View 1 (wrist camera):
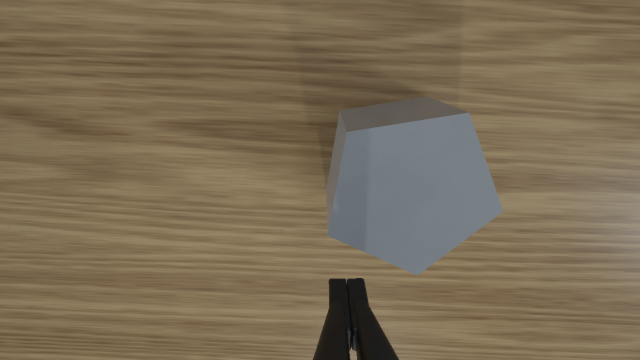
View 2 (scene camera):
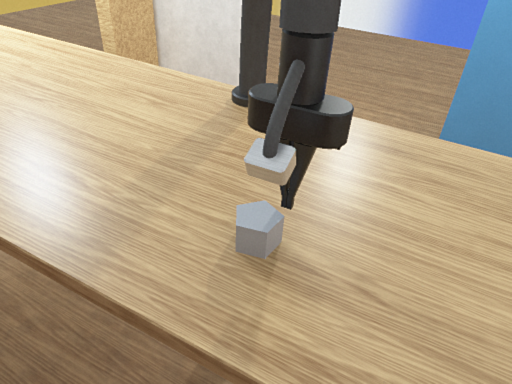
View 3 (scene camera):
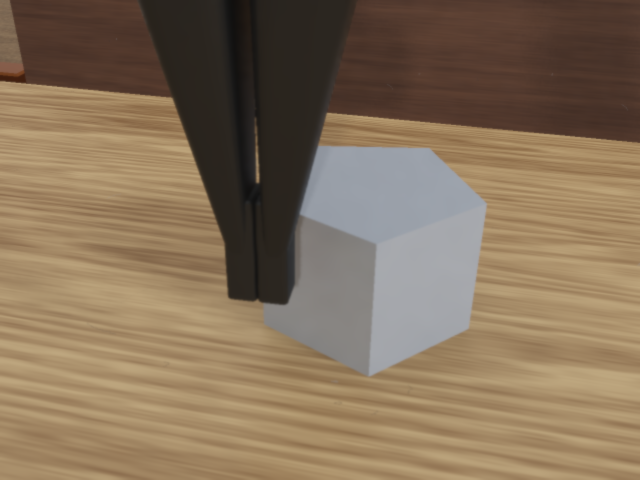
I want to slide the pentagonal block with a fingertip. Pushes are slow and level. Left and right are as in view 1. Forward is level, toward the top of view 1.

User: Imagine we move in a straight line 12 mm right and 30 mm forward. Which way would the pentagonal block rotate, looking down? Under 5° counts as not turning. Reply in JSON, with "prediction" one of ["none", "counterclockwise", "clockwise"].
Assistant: {"prediction": "none"}

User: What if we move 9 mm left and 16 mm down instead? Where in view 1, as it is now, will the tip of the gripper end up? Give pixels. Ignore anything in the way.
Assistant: (325, 264)

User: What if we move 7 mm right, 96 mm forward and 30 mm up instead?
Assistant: (398, 39)

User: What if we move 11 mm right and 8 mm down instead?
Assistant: (369, 276)

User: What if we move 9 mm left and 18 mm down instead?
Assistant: (325, 262)

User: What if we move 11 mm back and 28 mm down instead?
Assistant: (341, 268)
